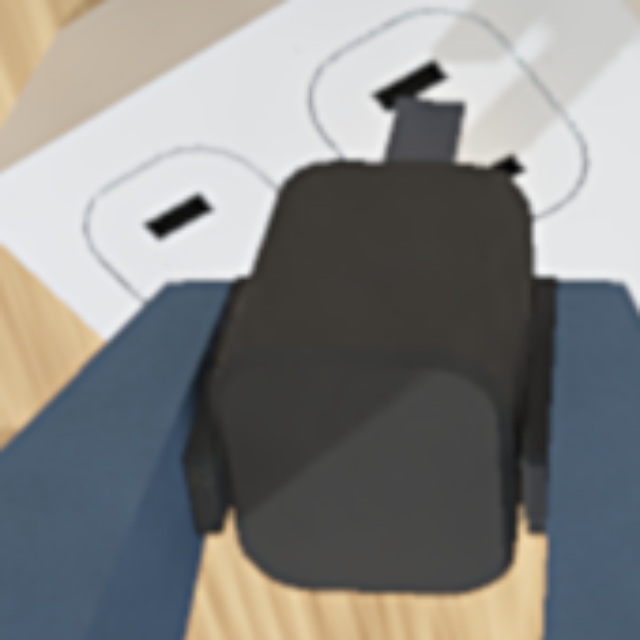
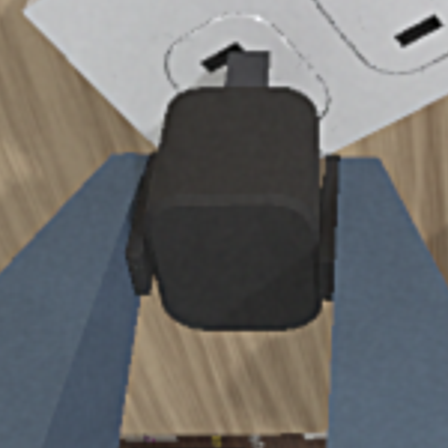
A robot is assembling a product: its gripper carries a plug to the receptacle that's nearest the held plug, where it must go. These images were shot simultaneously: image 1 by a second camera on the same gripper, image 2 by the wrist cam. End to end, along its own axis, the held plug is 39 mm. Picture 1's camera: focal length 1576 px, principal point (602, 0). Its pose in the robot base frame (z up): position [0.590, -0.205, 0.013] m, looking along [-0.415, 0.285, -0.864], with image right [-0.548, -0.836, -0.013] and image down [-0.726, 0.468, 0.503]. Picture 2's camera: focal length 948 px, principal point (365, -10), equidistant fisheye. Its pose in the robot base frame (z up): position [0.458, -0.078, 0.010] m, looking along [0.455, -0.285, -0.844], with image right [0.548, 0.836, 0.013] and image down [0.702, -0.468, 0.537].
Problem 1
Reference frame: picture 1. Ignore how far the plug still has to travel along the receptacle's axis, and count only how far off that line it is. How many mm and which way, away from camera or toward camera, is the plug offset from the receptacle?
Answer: 1 mm away from the camera.
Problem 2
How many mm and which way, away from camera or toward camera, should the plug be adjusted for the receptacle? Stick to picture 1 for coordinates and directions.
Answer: 1 mm toward the camera.
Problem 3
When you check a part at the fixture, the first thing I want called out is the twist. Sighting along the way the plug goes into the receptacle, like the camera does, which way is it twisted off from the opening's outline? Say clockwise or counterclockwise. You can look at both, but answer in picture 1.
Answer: clockwise
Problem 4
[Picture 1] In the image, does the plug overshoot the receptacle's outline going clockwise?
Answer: Yes.
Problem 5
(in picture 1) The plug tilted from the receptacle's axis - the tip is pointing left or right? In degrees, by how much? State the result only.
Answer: Right, 1°
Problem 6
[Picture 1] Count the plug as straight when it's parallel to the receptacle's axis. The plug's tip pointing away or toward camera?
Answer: toward
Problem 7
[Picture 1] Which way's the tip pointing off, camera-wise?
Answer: Toward the camera.
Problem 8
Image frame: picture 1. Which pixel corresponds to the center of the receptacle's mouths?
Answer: (449, 133)
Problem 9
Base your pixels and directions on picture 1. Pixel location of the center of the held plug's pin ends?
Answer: (436, 158)
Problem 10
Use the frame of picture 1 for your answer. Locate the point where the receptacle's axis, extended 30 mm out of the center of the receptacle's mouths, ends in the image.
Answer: (412, 353)
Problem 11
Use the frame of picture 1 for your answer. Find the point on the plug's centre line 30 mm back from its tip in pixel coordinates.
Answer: (386, 392)
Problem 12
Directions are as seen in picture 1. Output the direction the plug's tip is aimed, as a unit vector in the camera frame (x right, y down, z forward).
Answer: [0.04, -0.52, 0.85]
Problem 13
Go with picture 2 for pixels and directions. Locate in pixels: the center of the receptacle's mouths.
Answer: (247, 84)
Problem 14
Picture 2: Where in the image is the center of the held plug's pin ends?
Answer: (252, 86)
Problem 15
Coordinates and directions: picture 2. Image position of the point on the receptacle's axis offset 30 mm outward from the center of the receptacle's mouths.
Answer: (229, 219)
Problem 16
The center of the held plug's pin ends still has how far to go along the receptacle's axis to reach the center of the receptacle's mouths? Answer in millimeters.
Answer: 2 mm
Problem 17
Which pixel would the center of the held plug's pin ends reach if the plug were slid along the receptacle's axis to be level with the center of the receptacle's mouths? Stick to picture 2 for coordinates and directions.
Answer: (253, 78)
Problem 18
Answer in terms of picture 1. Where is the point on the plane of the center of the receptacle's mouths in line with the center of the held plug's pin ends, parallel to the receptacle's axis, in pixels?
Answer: (438, 144)
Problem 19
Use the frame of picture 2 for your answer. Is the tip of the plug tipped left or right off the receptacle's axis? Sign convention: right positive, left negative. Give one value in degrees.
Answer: -1
